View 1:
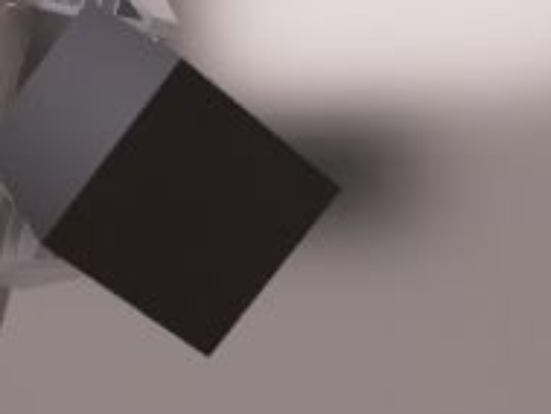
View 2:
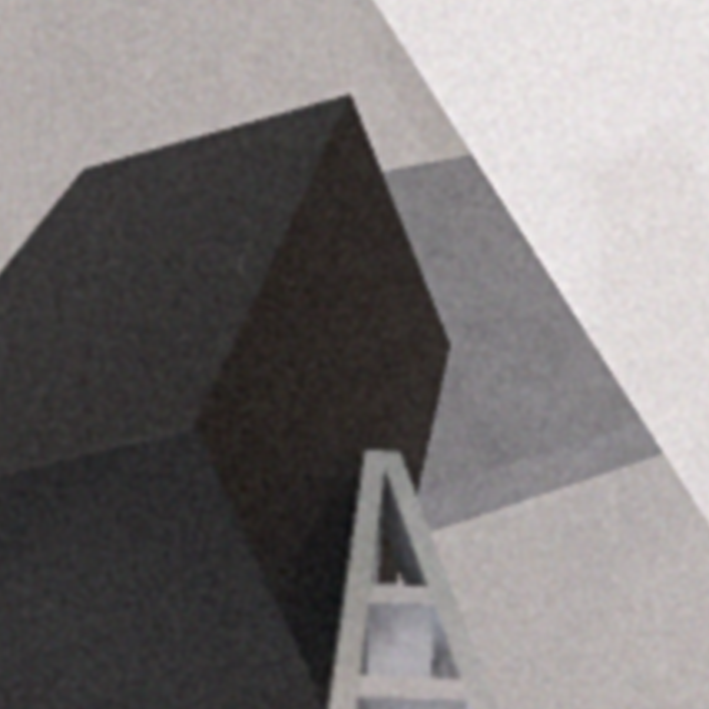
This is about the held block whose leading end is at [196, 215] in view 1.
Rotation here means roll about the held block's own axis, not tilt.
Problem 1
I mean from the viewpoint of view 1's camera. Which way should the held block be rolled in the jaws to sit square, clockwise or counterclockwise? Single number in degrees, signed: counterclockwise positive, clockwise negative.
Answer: 21
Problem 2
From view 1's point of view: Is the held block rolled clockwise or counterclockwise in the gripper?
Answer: Clockwise
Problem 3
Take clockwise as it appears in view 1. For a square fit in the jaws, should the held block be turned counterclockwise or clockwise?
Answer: Counterclockwise
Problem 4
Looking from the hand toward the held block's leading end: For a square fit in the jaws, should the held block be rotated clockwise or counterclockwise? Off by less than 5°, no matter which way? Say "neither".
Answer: Clockwise
